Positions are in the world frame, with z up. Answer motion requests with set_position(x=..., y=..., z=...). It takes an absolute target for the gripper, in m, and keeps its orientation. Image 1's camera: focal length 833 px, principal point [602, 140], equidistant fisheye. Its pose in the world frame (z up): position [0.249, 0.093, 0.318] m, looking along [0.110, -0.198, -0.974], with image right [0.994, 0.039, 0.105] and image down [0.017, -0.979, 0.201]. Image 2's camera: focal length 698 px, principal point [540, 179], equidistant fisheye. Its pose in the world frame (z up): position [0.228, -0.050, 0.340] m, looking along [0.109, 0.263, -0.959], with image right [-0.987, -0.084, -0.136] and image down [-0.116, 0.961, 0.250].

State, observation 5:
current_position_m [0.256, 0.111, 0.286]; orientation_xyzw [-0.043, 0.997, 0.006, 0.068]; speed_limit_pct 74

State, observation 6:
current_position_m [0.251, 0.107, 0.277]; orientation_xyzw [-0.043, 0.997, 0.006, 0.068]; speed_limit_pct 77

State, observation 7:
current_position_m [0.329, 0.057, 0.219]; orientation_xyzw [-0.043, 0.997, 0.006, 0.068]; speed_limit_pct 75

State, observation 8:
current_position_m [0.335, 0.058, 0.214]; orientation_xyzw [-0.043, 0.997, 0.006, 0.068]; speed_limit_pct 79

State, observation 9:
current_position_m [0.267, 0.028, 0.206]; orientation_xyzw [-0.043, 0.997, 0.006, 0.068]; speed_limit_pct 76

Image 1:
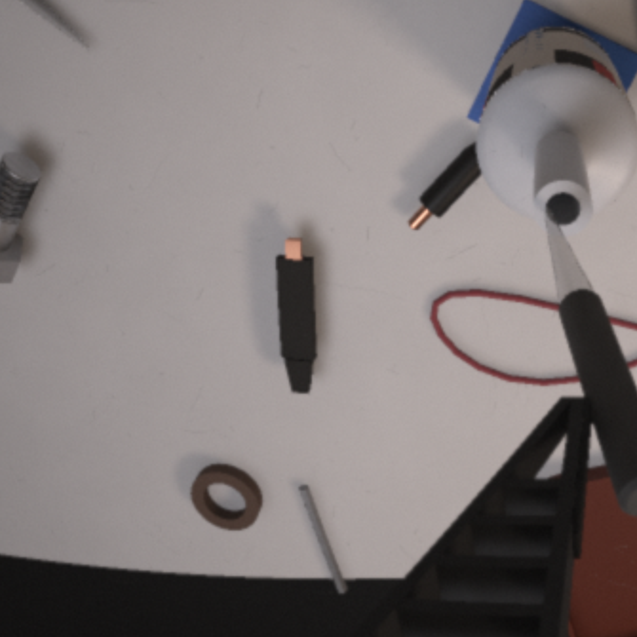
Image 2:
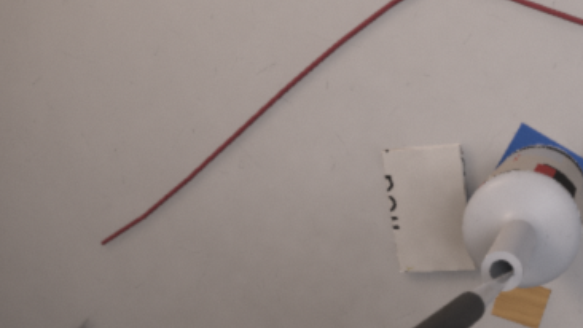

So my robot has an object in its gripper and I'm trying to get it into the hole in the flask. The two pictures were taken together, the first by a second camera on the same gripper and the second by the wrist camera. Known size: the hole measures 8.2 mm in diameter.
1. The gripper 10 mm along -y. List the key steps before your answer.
Now at [0.267, 0.028, 0.206]
Move by [0.000, -0.010, 0.000]
x: 0.267 + 0.000 = 0.267
y: 0.028 - 0.010 = 0.018
z: 0.206 + 0.000 = 0.206
=> set_position(x=0.267, y=0.018, z=0.206)
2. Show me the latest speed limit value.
76%
